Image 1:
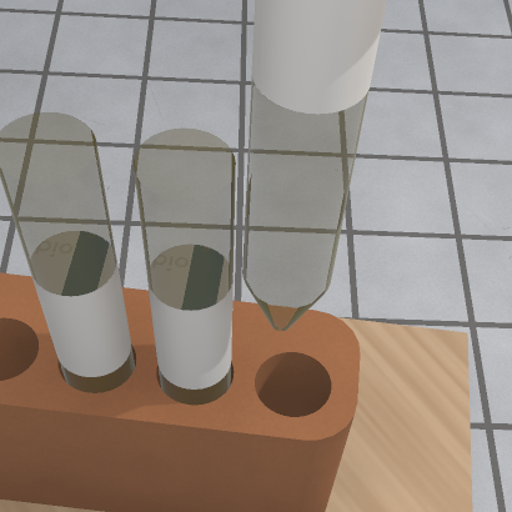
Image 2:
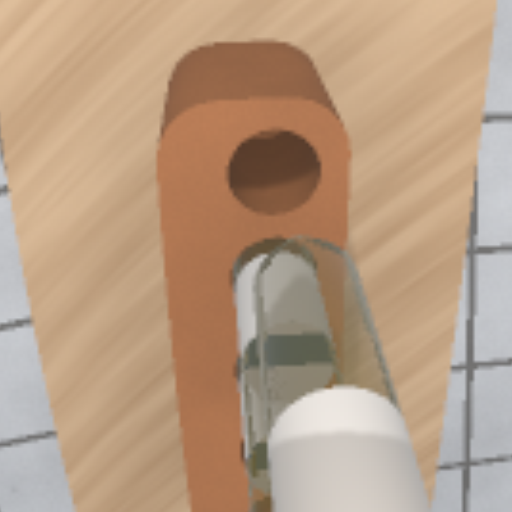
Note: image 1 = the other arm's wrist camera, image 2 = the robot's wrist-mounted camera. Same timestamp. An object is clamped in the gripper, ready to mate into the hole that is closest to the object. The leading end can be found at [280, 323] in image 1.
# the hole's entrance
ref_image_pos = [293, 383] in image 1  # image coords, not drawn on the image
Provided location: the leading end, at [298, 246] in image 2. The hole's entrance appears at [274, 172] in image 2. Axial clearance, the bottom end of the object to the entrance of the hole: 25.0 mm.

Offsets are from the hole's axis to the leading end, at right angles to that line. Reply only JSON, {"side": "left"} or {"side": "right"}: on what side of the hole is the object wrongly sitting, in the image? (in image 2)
{"side": "right"}

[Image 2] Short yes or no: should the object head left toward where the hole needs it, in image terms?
Yes

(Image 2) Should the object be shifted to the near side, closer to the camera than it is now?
Yes

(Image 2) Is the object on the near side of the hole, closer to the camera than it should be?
No

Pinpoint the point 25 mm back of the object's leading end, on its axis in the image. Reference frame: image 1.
[292, 232]

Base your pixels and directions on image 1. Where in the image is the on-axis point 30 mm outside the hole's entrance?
[305, 300]

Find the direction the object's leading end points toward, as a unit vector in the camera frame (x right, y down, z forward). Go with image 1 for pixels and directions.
[-0.06, 0.49, 0.87]

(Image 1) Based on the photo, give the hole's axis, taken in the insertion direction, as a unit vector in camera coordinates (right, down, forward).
[-0.06, 0.48, 0.88]

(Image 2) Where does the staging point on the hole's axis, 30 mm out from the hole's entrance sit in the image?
[287, 235]

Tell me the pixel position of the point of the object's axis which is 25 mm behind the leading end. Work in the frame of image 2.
[312, 318]

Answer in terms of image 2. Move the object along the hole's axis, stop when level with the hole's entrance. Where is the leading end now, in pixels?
[286, 193]

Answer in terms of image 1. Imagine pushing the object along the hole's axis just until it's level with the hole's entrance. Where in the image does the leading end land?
[273, 390]
